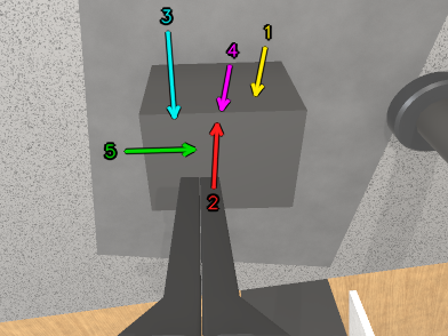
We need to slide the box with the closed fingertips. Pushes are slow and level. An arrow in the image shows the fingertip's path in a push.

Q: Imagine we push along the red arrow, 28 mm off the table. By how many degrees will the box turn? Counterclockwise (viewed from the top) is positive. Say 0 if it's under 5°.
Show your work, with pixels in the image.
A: The push goes from [213, 187] to [217, 124].
In the image, it goes mostly up.
The center of mass is at [219, 133]. Projected to the push's height, it's at [218, 122].
The push's line passes through the center of mass.
Pushing up, through the center of mass, slides it with almost no turn.
Answer: 0
